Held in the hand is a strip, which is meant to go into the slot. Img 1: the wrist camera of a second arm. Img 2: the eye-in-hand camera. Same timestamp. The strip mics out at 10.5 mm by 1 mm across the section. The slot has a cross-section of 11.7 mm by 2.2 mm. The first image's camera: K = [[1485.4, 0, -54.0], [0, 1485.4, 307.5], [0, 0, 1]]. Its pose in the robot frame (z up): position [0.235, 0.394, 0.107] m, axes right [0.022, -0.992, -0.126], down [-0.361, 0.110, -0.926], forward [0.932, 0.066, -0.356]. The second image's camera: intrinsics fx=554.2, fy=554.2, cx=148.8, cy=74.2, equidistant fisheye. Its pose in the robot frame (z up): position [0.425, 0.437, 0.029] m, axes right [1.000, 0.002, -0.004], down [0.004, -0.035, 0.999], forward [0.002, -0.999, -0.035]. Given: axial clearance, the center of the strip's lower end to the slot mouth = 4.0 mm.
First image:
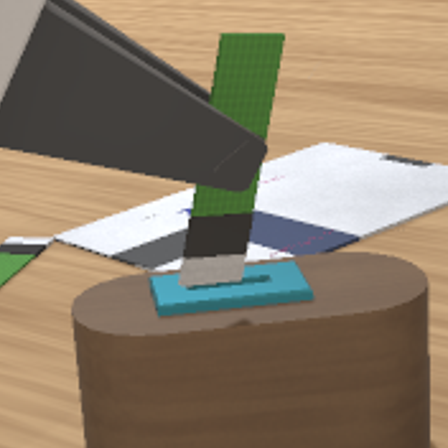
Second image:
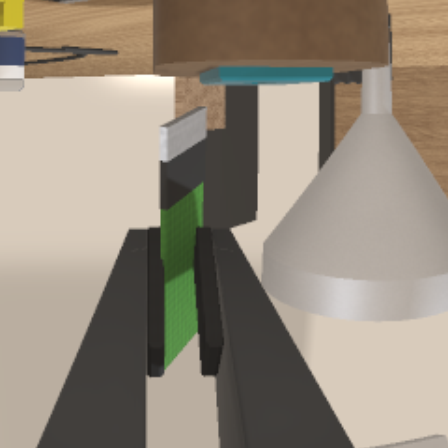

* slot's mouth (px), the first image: [228, 282]
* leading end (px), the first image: [210, 282]
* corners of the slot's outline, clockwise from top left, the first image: [186, 284], [267, 275], [270, 280], [188, 289]
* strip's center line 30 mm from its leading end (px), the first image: [247, 69]
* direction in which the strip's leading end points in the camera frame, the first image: [-0.10, 0.93, 0.35]
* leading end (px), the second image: [184, 116]
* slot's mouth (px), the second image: [257, 83]
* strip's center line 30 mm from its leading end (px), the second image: [180, 324]
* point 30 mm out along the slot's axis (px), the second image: [251, 309]
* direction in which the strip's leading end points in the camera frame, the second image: [0.00, -0.98, -0.19]
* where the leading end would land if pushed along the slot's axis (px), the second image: [184, 82]
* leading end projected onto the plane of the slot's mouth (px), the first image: [212, 308]
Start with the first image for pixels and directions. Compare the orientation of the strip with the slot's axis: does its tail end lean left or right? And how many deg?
right, 13°
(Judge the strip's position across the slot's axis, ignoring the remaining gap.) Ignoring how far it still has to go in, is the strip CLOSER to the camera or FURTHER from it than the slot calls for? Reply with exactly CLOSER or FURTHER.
CLOSER
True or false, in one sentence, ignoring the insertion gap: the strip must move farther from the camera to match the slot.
True, it must move farther from the camera.
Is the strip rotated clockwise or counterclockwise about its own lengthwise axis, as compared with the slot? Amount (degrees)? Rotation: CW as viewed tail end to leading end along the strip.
counterclockwise, 30°
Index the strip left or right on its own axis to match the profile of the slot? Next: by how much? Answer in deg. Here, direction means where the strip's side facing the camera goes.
left, 30°
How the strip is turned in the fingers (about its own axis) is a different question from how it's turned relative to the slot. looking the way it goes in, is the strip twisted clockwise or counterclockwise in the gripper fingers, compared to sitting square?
counterclockwise
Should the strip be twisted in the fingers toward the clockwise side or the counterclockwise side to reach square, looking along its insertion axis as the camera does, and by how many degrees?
the clockwise side, 30 degrees
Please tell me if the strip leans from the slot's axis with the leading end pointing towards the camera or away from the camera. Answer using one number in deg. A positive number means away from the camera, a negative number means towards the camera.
-2
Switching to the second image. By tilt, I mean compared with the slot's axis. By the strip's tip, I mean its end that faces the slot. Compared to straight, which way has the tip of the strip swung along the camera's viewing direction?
Toward the camera
